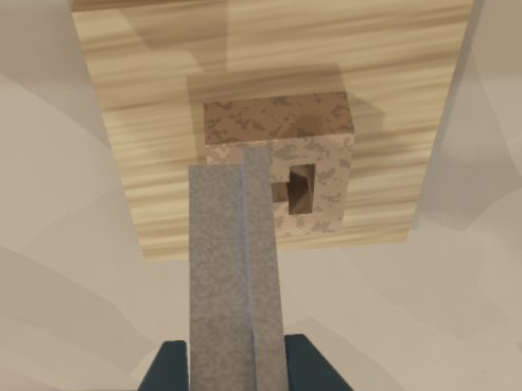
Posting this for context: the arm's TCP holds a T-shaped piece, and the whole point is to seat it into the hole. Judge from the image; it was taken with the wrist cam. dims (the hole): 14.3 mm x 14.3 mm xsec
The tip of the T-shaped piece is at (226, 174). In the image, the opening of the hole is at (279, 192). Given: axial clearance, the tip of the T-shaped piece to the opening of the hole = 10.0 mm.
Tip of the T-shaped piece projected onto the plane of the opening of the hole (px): (224, 135)
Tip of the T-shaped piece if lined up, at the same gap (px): (283, 229)
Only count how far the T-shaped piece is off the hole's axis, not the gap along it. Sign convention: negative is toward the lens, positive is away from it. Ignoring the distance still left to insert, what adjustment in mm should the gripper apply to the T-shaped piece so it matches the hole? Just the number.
16.4
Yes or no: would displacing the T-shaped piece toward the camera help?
No
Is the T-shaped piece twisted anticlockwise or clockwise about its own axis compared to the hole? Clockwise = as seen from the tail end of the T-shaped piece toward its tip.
Clockwise
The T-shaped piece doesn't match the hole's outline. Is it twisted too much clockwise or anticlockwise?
clockwise
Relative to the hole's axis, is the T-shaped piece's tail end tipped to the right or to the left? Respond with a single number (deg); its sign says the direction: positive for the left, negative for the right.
1
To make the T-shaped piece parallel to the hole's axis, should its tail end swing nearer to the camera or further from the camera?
Nearer
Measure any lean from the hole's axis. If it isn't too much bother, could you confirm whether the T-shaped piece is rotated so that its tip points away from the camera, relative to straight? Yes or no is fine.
No
